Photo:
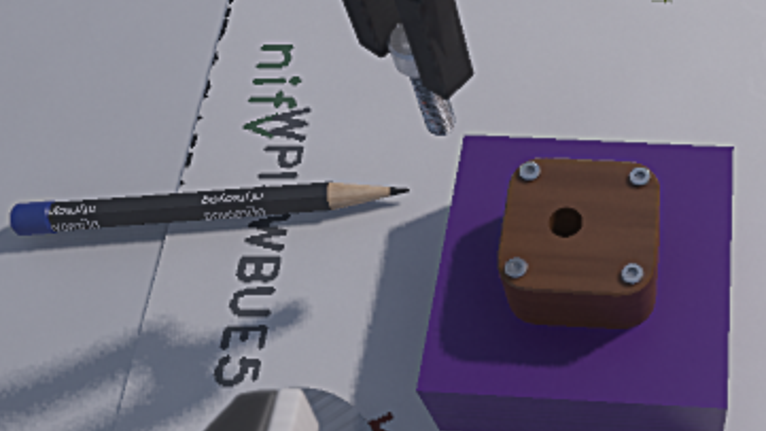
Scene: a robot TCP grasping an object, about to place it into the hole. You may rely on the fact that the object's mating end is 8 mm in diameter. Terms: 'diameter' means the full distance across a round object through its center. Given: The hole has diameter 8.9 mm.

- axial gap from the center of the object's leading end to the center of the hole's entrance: 6.2 mm
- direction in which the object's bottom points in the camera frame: [0.01, 0.52, 0.85]
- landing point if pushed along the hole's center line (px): (445, 137)
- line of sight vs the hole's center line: 29 degrees
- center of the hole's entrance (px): (565, 222)
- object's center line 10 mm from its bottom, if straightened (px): (434, 102)
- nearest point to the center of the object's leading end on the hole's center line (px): (563, 210)
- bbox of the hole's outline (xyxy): [548, 207, 582, 237]
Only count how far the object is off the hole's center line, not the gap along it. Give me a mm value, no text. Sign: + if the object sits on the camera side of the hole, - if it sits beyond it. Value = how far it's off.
-34.6
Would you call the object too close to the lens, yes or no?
No
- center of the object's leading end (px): (441, 124)
